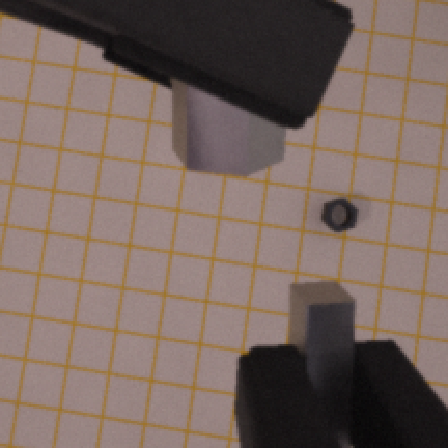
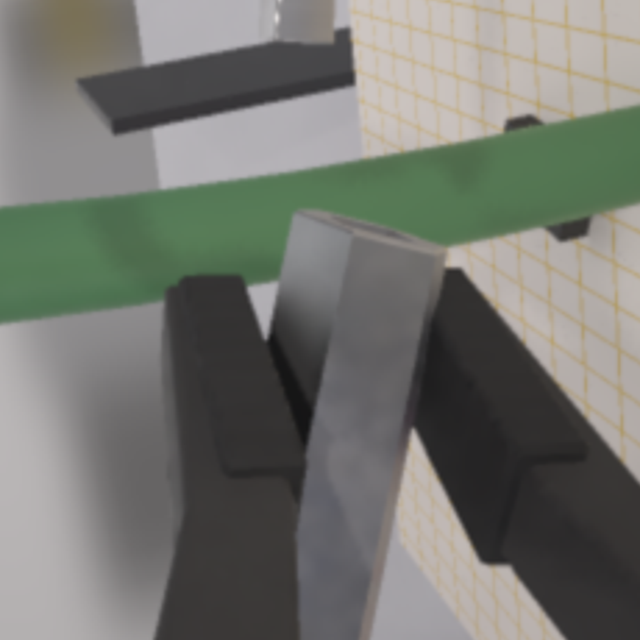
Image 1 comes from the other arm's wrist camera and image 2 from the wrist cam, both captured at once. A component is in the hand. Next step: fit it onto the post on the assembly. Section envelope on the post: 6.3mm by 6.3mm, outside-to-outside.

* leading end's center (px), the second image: [371, 228]

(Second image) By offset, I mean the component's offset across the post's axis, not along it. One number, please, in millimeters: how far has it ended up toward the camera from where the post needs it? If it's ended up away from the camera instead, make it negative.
+8.8 mm

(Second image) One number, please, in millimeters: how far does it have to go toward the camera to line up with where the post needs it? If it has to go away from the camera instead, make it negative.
-8.8 mm
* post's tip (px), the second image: [294, 40]

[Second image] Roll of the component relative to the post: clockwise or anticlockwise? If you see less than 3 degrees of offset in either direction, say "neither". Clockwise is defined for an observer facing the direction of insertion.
anticlockwise

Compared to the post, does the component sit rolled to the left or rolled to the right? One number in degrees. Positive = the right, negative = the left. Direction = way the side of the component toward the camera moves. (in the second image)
-5
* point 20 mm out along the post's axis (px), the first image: [326, 135]
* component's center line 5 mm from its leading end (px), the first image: [227, 118]
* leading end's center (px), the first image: [226, 156]
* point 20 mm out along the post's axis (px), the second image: [283, 232]

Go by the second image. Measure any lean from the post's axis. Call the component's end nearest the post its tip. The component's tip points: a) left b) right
b

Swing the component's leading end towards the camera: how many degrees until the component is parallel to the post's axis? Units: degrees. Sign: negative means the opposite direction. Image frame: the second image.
+4

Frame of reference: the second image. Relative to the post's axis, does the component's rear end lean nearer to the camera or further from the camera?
nearer
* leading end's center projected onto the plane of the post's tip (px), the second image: [381, 43]
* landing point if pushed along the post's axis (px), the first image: [226, 283]
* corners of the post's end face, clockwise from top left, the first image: [288, 283], [335, 280], [357, 301], [306, 304]
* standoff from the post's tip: 17.0 mm
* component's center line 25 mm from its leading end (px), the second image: [313, 506]
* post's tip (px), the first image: [321, 292]

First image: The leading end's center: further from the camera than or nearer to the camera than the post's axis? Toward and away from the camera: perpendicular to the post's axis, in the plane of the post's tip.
further

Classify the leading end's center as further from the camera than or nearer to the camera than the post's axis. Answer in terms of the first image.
further
